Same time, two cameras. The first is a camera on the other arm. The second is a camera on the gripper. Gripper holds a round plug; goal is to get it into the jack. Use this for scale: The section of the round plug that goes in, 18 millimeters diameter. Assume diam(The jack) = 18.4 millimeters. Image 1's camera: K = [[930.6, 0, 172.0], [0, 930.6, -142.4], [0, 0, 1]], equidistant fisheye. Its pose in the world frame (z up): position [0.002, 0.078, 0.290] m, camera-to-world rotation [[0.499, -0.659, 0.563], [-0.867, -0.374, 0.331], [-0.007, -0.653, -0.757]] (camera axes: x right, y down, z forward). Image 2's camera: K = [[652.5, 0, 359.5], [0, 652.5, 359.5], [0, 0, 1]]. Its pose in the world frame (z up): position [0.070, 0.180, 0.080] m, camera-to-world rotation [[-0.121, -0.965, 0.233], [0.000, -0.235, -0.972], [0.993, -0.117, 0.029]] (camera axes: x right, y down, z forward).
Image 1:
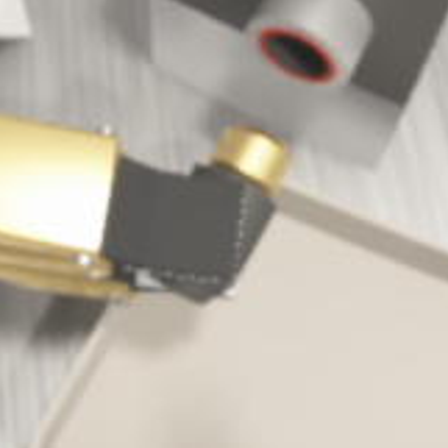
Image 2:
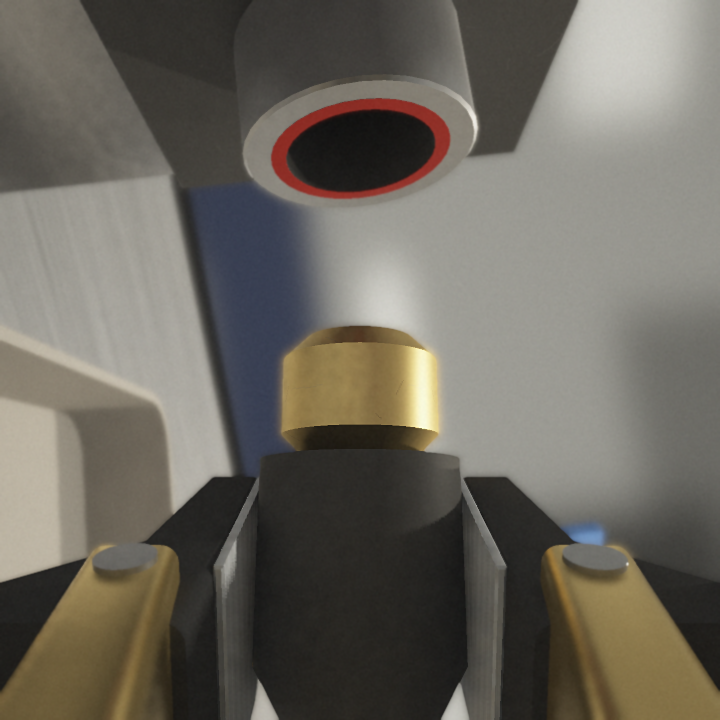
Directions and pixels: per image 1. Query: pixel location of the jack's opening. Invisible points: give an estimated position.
[296, 56]
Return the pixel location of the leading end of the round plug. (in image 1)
[263, 138]
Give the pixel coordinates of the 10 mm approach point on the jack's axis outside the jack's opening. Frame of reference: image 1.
[278, 87]
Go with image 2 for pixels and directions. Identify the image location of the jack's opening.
[361, 155]
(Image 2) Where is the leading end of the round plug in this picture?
[360, 340]
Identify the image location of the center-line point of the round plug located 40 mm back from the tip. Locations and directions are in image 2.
[360, 712]
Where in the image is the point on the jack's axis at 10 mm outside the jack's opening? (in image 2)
[371, 229]
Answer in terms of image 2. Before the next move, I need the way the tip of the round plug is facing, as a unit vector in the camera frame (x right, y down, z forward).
[0.00, -0.97, 0.24]
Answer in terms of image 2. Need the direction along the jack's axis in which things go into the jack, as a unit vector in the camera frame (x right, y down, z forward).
[-0.12, -0.96, 0.23]
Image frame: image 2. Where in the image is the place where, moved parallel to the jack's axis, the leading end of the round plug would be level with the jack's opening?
[338, 168]
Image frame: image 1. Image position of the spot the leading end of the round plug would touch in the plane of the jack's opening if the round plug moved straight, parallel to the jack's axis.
[304, 66]
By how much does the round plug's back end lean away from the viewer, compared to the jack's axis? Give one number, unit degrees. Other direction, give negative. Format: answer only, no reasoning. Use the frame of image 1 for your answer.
7
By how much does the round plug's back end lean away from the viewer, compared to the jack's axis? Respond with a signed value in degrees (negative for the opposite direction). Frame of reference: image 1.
7
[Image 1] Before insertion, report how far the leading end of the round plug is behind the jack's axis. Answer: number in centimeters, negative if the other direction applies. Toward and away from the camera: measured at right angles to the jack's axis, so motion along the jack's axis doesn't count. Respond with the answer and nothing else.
0.25
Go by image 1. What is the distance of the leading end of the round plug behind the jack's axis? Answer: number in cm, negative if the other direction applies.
0.25
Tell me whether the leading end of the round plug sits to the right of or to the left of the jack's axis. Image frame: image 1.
Right
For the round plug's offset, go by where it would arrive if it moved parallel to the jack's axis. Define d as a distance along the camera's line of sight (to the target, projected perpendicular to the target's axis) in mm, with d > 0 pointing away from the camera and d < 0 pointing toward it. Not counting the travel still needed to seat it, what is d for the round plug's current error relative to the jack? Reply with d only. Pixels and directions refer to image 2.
2.4
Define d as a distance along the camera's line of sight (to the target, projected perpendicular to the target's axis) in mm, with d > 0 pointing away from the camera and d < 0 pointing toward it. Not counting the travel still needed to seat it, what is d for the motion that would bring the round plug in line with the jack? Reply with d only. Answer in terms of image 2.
-2.4
